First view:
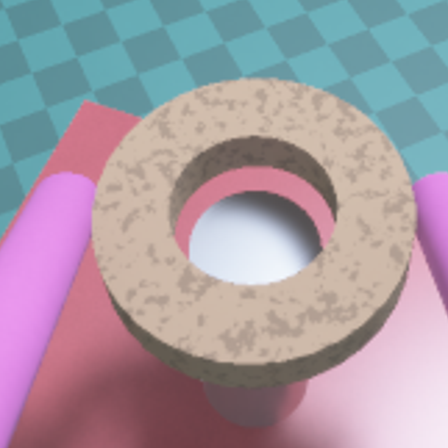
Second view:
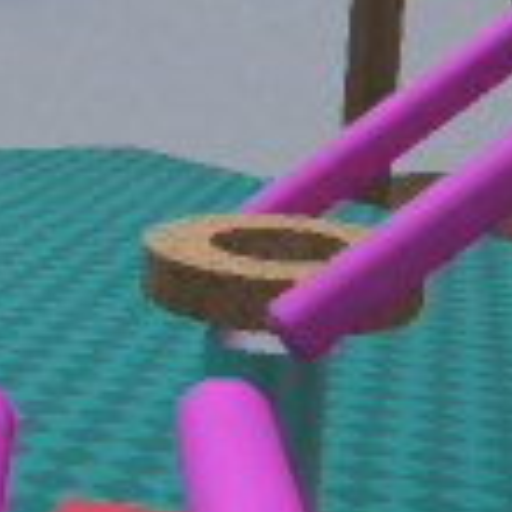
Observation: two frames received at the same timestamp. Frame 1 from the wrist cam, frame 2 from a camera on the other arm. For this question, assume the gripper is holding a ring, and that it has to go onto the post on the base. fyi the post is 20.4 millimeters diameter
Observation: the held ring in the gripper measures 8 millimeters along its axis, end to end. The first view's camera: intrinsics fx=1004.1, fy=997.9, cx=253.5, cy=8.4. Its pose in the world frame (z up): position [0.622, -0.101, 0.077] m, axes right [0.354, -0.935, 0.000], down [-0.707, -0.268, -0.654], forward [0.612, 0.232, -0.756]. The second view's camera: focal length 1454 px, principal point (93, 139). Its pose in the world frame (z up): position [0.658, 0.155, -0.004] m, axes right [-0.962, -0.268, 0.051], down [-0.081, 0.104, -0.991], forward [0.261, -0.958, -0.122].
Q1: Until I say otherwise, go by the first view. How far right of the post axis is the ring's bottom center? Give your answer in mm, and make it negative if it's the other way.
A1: -0.1
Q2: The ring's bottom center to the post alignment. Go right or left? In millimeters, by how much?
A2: 0.1 mm right
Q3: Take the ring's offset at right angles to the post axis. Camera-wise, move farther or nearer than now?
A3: Farther
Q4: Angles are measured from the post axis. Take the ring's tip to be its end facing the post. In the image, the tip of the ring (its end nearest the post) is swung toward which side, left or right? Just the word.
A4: right
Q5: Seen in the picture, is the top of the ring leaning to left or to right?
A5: left
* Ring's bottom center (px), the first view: (255, 235)
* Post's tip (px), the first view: (255, 248)
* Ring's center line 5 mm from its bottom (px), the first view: (253, 218)
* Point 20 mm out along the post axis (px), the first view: (255, 180)
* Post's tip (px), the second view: (267, 336)
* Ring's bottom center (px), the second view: (279, 294)
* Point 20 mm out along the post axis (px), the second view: (275, 215)
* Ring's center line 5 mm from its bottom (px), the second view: (281, 265)
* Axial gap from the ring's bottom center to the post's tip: 7.0 mm
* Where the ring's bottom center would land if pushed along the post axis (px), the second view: (276, 336)
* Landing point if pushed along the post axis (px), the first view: (255, 257)
